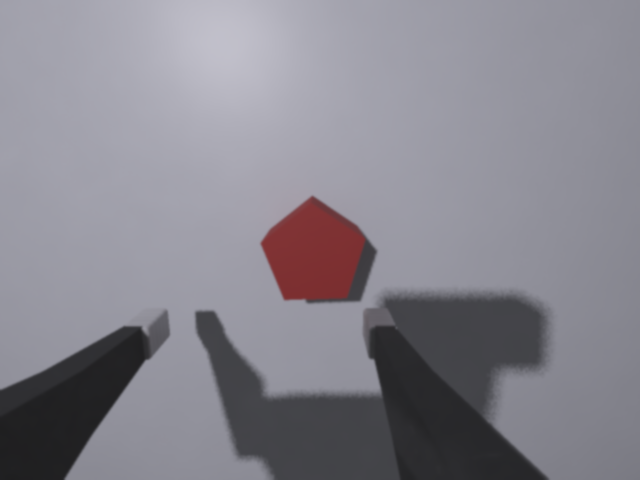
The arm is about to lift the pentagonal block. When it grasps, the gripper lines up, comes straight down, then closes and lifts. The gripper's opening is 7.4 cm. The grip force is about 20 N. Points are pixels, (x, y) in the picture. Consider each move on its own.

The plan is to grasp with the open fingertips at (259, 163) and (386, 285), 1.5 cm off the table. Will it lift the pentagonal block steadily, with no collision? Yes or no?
Yes

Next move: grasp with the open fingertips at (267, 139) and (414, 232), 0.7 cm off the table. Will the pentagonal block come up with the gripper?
No.

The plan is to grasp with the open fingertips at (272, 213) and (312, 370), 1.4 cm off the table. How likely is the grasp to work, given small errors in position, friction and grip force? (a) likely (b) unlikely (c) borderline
c
